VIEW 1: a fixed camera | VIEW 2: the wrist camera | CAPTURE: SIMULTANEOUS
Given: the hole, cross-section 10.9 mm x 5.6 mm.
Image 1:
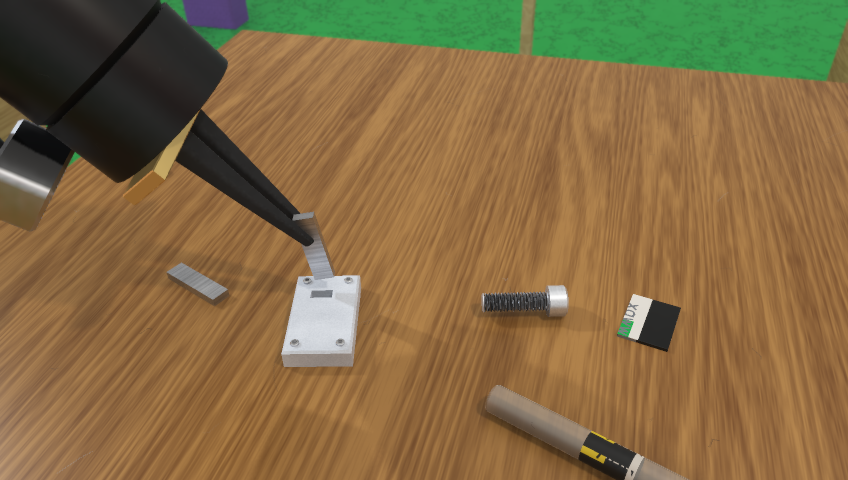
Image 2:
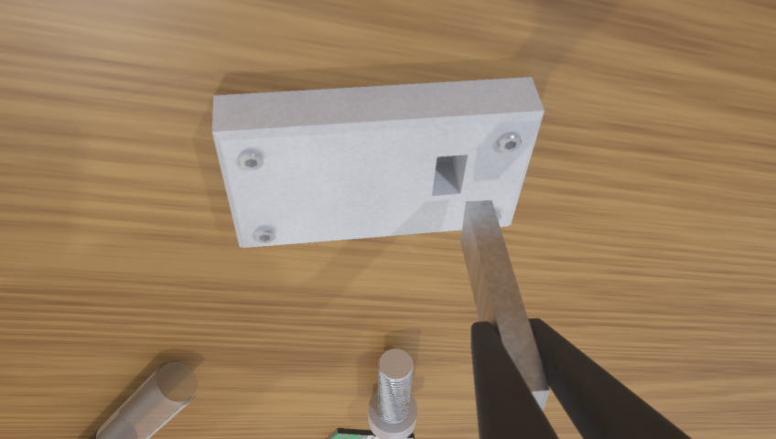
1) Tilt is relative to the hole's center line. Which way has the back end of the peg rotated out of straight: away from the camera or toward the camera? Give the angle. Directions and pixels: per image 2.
Toward the camera, 10°
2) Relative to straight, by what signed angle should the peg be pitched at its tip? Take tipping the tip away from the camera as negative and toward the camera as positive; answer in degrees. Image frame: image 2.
+10°
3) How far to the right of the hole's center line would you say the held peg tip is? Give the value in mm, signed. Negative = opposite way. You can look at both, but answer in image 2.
+3
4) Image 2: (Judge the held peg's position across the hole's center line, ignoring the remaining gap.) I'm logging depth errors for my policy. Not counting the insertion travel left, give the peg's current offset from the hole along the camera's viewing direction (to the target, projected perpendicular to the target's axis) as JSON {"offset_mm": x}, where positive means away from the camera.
{"offset_mm": 3}
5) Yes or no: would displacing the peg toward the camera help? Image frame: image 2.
Yes
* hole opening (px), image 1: (321,293)
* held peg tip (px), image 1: (324,275)
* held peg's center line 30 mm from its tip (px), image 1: (308,229)
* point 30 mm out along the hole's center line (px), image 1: (315,246)
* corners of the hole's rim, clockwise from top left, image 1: (311,290), (332,290), (331,297), (310,297)
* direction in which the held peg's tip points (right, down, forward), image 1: [0.18, 0.76, 0.62]
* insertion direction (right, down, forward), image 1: [0.02, 0.80, 0.60]
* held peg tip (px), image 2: (475,221)
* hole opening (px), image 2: (449,176)
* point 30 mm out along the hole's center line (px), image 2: (483,320)
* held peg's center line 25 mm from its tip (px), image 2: (506,335)
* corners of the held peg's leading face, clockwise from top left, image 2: (465,201), (492,200), (485,240), (460,242)
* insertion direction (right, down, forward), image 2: [-0.13, -0.79, 0.60]
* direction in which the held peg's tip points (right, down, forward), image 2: [-0.09, -0.68, 0.72]
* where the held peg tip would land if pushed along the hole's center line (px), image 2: (465,182)
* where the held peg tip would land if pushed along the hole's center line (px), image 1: (326,289)
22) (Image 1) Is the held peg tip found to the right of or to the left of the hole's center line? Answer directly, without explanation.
right
